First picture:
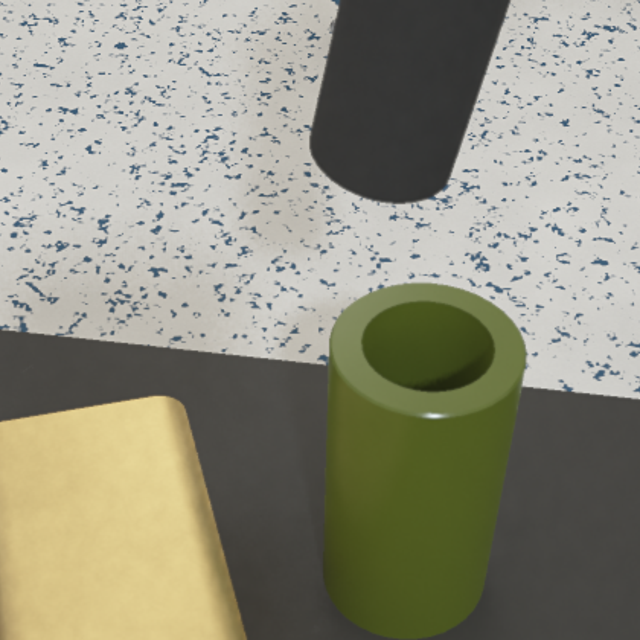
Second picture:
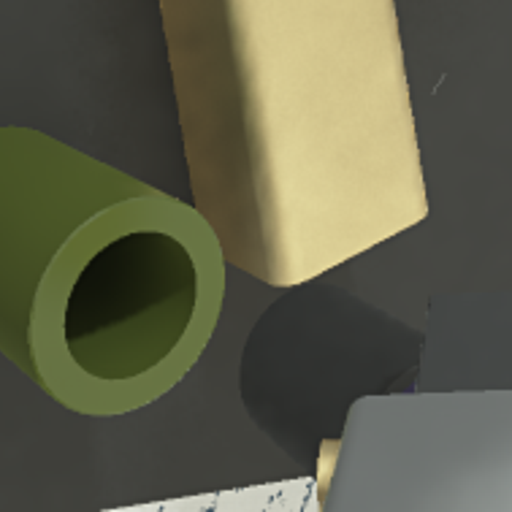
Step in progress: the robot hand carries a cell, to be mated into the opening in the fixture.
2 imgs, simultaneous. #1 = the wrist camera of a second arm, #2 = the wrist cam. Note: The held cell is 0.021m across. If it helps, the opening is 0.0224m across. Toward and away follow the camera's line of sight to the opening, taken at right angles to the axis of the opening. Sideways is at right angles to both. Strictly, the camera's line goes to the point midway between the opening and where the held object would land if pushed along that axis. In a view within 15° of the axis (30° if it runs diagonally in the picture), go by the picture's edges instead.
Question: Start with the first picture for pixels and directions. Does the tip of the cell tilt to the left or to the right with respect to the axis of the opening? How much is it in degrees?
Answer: 10° left

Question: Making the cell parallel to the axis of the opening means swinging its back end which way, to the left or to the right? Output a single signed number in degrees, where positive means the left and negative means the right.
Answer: +10

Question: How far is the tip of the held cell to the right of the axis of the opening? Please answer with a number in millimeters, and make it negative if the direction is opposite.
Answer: -10

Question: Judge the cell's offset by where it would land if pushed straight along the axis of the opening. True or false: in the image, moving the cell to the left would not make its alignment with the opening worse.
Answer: False

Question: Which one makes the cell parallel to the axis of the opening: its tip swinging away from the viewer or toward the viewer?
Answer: toward

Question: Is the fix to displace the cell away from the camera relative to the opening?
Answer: Yes

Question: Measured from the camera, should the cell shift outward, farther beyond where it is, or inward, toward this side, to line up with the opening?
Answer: Outward

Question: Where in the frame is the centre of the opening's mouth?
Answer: (428, 344)

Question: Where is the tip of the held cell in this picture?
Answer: (380, 156)

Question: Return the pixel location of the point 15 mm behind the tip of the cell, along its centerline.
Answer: (405, 68)

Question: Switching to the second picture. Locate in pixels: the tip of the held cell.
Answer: (308, 360)

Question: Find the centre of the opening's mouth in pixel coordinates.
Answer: (132, 304)

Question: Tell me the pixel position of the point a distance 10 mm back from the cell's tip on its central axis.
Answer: (336, 380)

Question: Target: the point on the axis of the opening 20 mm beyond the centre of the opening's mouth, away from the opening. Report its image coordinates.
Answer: (190, 343)

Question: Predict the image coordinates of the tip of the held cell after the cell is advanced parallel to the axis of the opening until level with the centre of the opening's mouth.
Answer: (190, 289)

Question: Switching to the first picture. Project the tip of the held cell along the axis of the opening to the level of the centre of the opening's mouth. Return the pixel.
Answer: (368, 346)

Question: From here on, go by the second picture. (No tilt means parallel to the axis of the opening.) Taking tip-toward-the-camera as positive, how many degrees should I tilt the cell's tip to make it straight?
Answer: 10 degrees

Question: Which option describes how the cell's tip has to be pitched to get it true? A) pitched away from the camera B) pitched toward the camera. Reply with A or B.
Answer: B
